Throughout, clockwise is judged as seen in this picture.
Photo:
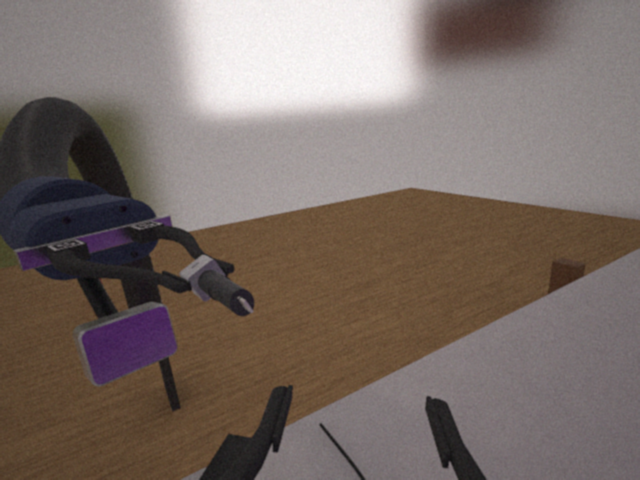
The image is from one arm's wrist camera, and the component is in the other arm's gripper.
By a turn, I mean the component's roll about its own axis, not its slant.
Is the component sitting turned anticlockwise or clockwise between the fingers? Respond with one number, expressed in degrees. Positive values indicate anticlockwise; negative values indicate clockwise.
24
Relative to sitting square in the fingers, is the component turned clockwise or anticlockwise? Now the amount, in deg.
anticlockwise, 24 degrees
